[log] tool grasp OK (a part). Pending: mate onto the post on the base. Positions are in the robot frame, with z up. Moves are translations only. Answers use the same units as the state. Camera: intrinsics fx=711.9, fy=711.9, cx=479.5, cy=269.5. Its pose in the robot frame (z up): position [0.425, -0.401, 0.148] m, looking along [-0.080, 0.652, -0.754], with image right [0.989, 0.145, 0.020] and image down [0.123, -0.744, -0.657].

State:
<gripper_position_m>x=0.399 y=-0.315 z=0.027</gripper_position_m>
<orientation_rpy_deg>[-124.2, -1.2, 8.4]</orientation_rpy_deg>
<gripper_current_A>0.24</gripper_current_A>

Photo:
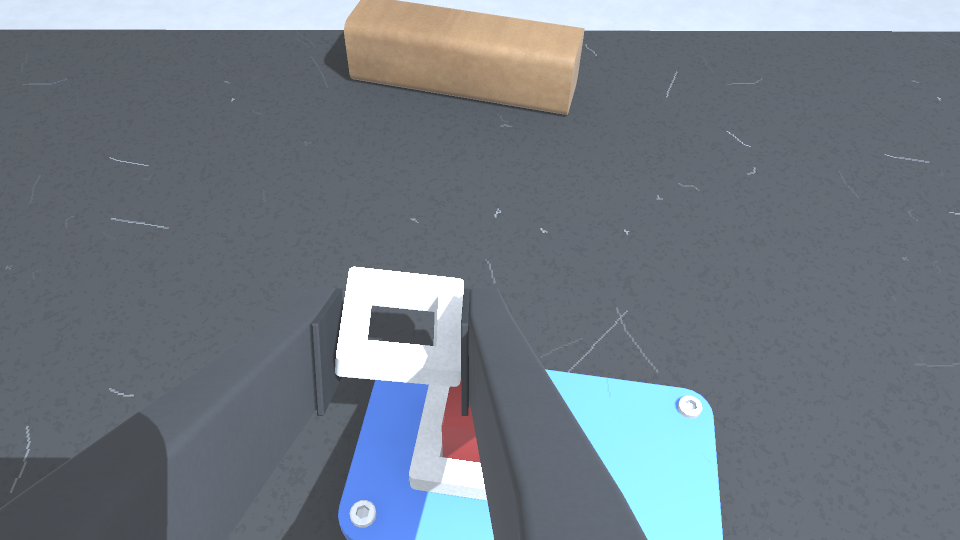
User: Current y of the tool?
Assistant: -0.315 m
